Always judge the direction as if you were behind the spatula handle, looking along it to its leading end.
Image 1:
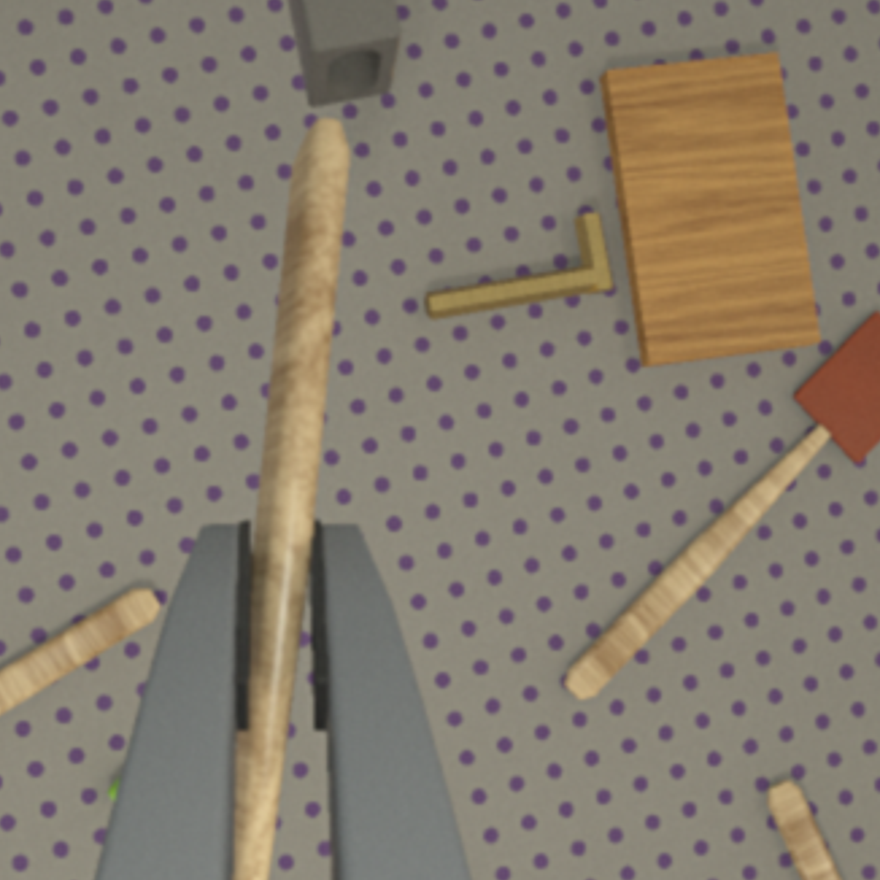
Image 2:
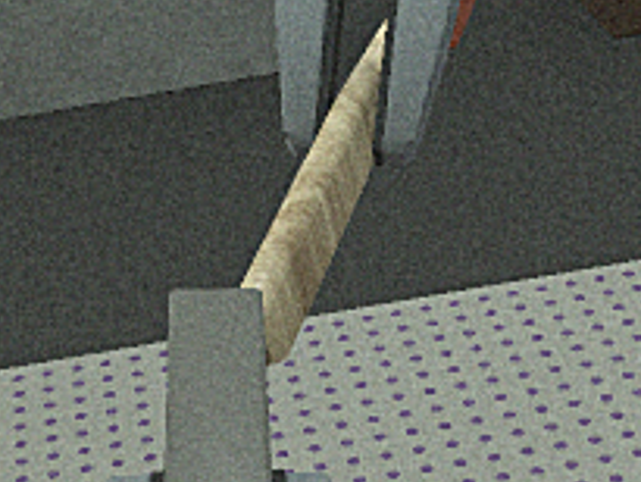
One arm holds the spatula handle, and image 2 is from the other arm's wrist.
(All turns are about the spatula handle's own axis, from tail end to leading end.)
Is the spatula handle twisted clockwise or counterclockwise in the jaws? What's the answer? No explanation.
clockwise
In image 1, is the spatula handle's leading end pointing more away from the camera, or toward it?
away
